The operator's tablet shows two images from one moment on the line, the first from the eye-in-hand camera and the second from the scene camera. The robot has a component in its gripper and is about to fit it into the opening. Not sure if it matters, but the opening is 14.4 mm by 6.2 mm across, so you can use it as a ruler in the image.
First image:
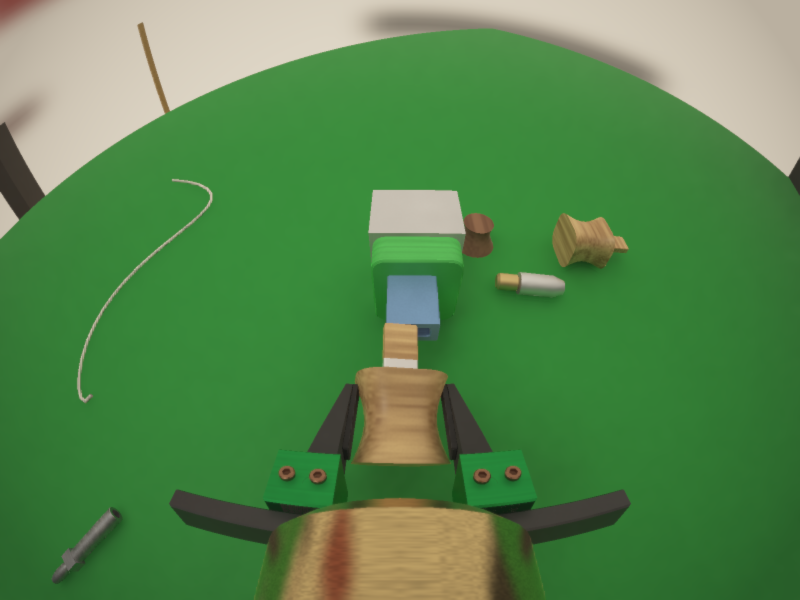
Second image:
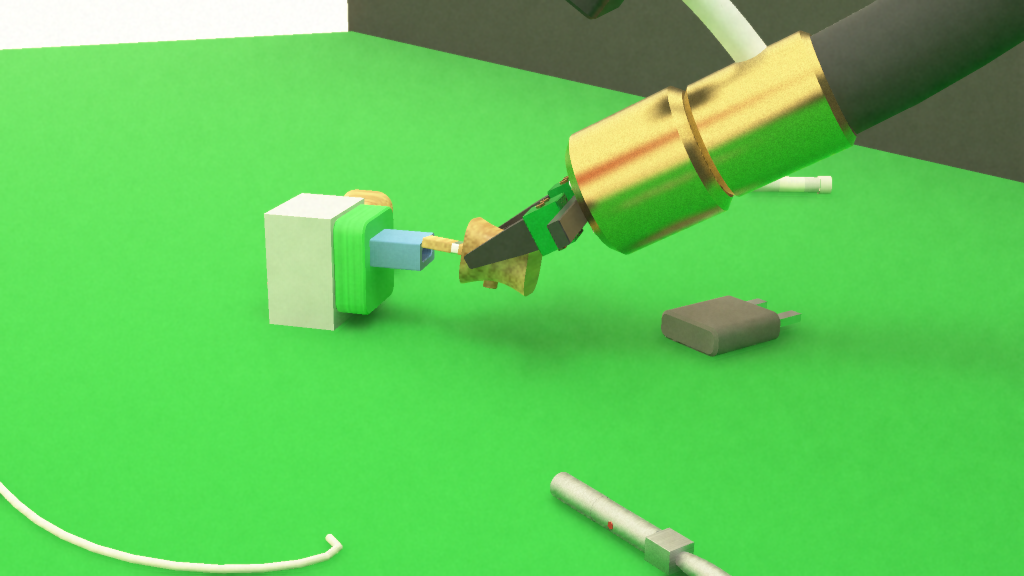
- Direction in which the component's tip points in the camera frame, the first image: [0.01, -0.87, 0.50]
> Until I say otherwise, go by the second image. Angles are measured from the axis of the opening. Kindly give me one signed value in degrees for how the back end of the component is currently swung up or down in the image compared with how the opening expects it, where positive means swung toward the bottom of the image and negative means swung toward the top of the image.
+6°
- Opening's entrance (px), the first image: [412, 332]
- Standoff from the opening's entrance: 1.1 mm
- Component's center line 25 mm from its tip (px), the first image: [399, 388]
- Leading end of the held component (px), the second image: [426, 241]
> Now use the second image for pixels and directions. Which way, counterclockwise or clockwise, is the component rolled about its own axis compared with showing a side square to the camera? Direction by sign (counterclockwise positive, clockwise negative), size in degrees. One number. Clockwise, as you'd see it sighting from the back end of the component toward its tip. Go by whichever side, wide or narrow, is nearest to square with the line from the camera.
+8
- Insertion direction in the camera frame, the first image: [0.00, -0.81, 0.59]
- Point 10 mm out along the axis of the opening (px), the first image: [413, 354]
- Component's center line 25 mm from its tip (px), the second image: [476, 251]
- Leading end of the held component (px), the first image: [400, 326]
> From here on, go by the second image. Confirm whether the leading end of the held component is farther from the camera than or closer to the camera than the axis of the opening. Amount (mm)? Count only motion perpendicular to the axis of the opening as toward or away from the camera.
6.8 mm closer
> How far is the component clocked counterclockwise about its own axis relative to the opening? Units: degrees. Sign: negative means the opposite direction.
-10
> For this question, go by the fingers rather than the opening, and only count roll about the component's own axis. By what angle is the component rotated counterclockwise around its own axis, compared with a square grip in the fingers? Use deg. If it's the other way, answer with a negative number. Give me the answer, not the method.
-10
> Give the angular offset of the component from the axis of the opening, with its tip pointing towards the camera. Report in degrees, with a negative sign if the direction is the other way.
+1
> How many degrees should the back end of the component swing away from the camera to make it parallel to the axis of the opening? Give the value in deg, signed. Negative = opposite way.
-1
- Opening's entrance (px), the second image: [427, 251]
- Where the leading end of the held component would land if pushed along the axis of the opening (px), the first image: [400, 324]
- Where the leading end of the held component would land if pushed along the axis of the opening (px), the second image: [423, 241]
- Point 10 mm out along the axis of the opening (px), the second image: [447, 253]
